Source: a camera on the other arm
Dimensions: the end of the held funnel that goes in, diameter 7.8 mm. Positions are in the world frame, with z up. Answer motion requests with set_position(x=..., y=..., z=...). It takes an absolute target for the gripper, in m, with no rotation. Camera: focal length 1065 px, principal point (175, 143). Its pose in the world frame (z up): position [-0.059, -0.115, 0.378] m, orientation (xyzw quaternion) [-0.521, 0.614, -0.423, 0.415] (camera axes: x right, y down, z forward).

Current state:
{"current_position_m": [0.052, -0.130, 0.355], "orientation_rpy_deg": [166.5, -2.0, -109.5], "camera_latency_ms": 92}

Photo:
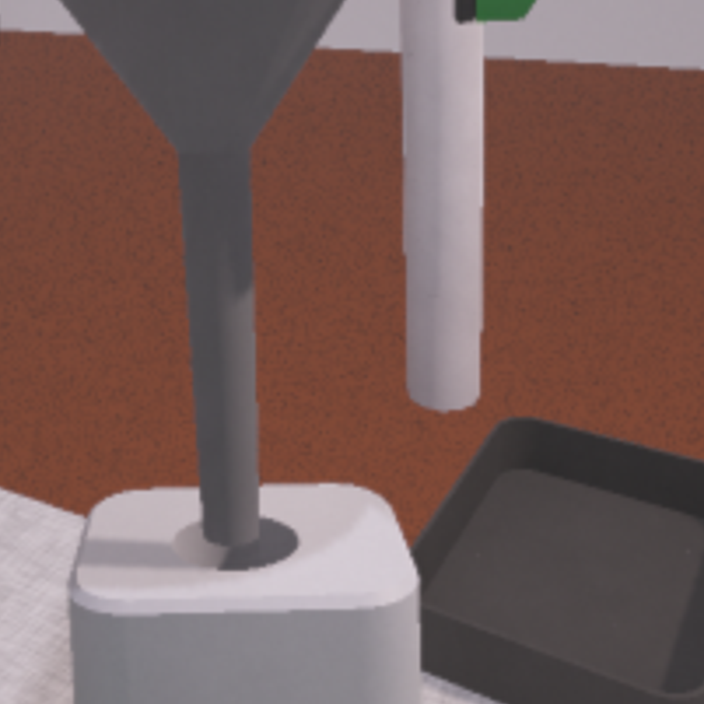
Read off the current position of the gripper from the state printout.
[0.052, -0.130, 0.355]
